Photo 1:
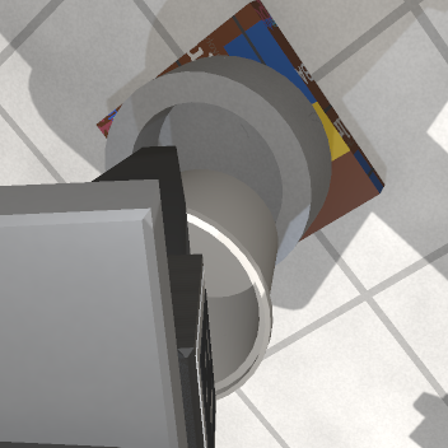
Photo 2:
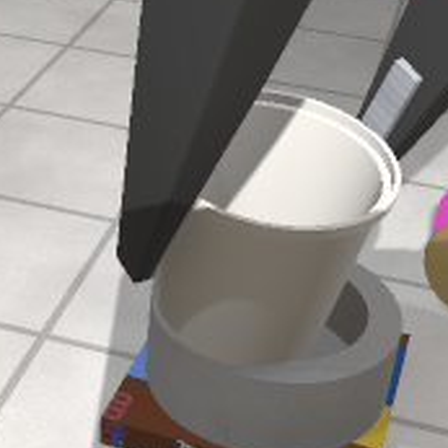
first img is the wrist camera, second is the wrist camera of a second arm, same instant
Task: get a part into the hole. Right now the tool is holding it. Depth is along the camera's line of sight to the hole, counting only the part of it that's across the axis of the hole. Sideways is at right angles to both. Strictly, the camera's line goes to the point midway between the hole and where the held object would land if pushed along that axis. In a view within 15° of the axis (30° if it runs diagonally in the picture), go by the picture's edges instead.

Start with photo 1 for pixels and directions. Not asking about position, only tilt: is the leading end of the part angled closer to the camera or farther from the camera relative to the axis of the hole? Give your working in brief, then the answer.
If it were straight, the part would be seen about 33° from end-on
It's seen about 29° from end-on
Its tail end leans 33 - 29 = 4° closer to the camera, so its leading end points farther from the camera
=> farther
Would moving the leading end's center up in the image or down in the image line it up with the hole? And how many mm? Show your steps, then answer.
Leading end at [208, 236], hole at [205, 182]
Gap along the axis ≈ 4.0 mm
Pushed straight in, it lands at [215, 229]
Its miss has a component of 41.4 px down in the image
Scale that way ≈ 4.55 px/mm
Offset = 41.4 / 4.55 = 9.1 mm
=> up, 9.1 mm
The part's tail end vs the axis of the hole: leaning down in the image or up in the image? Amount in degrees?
down, 5°
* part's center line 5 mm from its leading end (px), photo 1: [202, 245]
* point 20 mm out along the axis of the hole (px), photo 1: [165, 216]
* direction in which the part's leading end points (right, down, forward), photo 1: [0.14, -0.44, 0.89]
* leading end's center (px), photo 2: [238, 307]
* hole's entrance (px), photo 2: [275, 302]
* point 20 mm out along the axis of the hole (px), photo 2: [289, 213]
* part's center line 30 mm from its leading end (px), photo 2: [269, 173]
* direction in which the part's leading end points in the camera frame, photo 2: [-0.11, 0.78, 0.62]
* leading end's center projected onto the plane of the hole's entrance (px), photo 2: [236, 324]
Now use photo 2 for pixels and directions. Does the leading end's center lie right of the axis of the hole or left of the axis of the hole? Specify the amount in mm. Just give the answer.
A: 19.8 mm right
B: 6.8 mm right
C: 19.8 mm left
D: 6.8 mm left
D
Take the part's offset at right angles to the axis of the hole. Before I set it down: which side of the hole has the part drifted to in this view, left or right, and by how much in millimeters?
Left, 6.8 millimeters
